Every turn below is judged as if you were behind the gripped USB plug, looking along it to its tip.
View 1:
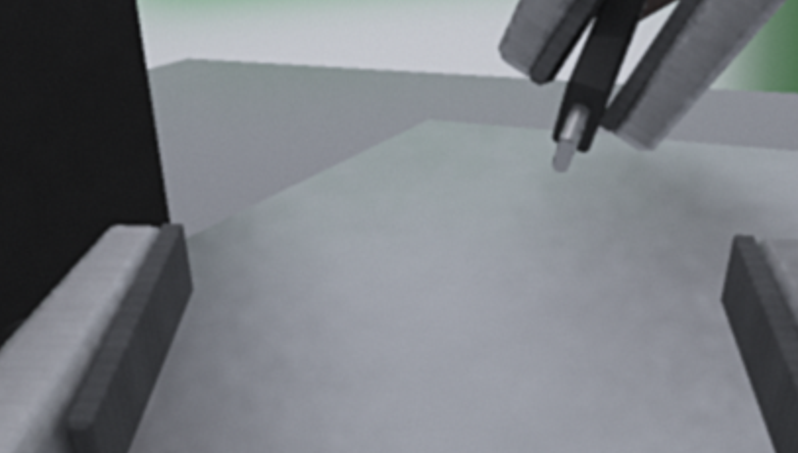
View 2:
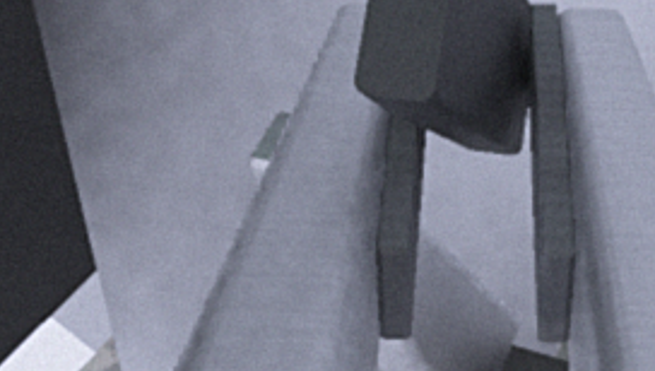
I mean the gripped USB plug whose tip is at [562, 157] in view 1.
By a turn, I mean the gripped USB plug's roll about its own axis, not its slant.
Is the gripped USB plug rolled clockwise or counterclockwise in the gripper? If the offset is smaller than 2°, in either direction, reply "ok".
Clockwise
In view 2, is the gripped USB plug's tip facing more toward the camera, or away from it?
Away
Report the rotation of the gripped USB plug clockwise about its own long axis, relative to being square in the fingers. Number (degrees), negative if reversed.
7
